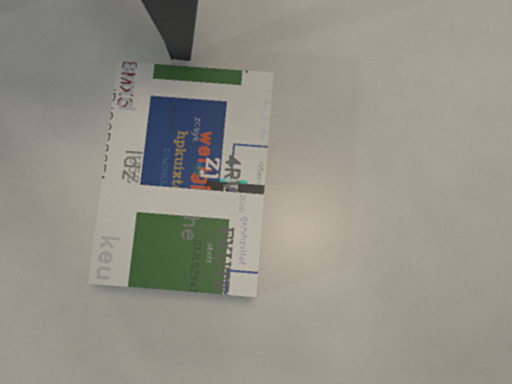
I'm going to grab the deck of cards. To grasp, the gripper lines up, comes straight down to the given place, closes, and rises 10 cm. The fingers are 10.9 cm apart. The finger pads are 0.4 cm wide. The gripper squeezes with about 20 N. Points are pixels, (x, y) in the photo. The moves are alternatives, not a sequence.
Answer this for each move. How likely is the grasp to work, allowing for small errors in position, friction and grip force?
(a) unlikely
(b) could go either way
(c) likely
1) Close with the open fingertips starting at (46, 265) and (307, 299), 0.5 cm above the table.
c
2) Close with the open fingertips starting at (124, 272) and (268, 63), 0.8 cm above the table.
a
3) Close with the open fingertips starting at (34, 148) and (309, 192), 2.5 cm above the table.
a
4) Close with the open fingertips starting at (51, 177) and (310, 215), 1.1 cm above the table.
c
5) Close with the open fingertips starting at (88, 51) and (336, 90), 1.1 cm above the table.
a
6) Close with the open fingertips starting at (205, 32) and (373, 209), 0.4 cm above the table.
a
